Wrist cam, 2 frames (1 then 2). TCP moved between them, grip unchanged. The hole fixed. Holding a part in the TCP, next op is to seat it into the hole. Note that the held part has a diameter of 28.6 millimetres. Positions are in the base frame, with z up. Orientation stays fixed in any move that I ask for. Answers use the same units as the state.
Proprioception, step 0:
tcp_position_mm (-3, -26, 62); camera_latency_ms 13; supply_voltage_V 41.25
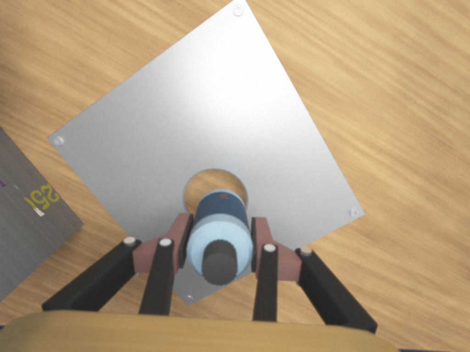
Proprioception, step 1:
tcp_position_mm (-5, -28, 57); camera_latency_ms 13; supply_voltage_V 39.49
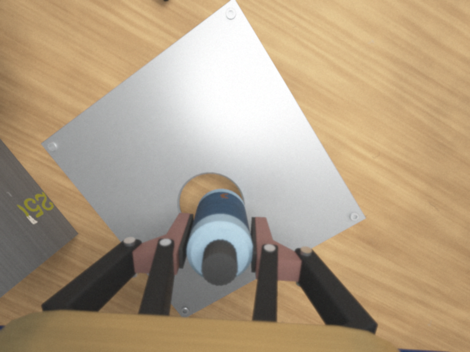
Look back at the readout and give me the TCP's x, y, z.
(-5, -28, 57)

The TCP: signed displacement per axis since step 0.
(-2, -2, -5)

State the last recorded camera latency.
13 ms
